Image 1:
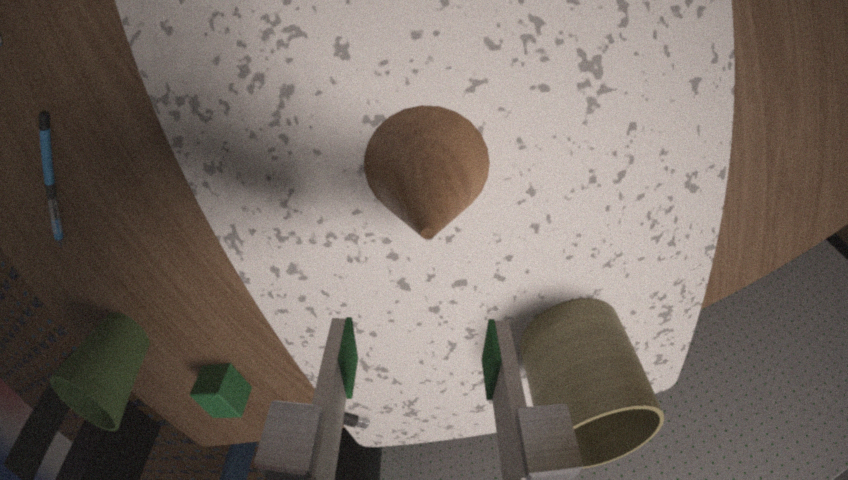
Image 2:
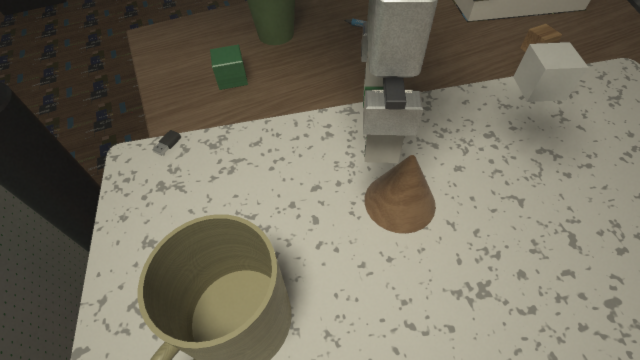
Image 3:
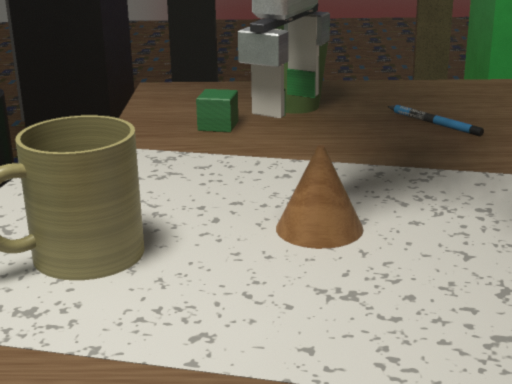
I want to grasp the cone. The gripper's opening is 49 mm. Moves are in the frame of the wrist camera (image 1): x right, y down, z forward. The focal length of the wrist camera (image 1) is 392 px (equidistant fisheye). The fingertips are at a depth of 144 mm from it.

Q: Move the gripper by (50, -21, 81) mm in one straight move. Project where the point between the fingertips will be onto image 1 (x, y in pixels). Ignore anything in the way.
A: (506, 269)

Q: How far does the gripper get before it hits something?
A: All the way

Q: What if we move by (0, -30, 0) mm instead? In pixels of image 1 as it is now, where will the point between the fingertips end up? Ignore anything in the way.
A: (419, 260)

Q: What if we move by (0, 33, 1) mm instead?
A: (420, 416)

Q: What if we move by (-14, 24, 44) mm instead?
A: (393, 364)

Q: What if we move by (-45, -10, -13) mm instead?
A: (292, 316)

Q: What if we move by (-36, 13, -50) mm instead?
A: (286, 424)

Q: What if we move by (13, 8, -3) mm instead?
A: (456, 362)

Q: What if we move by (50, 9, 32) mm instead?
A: (527, 338)

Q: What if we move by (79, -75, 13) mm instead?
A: (600, 156)
